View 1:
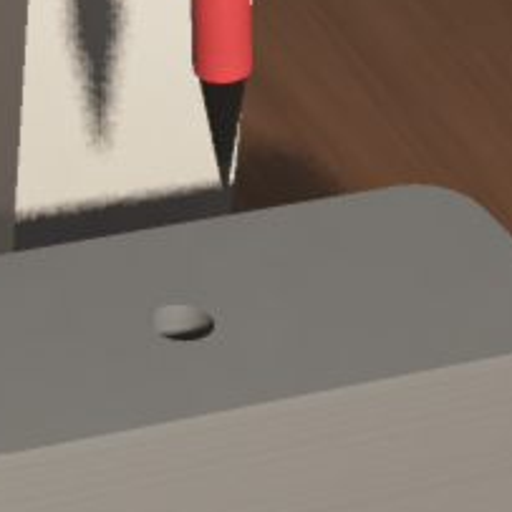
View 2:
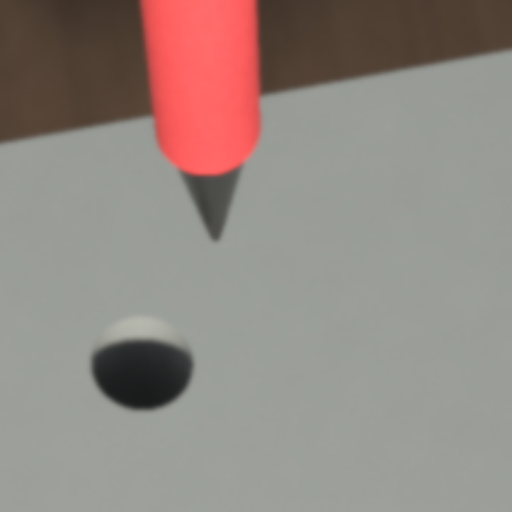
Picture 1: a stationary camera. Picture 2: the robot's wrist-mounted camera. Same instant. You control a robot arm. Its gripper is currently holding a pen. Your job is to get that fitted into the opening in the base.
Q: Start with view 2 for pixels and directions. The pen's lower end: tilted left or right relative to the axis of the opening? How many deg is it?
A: Right, 6°
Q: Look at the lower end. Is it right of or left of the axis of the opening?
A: Right
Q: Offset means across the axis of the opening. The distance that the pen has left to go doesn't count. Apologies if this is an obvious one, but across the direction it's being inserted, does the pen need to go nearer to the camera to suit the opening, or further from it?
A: nearer
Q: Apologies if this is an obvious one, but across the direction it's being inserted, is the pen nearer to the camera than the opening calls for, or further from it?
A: further
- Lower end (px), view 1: x=225, y=186
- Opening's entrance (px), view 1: x=181, y=322
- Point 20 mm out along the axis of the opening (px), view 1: x=194, y=185
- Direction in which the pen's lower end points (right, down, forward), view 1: [0.04, 0.85, 0.53]
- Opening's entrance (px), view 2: x=142, y=363
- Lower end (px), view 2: x=215, y=237
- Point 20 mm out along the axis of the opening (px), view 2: x=156, y=253
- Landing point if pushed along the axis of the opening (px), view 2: x=198, y=338
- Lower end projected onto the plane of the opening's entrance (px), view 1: x=212, y=311
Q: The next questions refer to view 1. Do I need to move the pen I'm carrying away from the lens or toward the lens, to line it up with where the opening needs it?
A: I need to move it toward the lens.
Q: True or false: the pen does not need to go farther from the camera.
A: True
